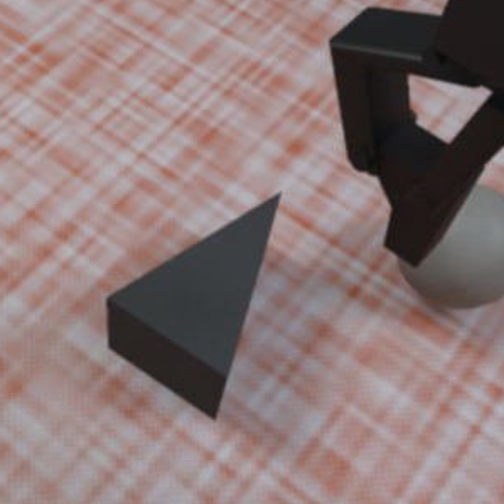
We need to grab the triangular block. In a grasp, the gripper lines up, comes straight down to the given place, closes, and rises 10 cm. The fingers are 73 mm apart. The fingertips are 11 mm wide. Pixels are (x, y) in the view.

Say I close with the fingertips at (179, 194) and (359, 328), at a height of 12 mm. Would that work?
Yes
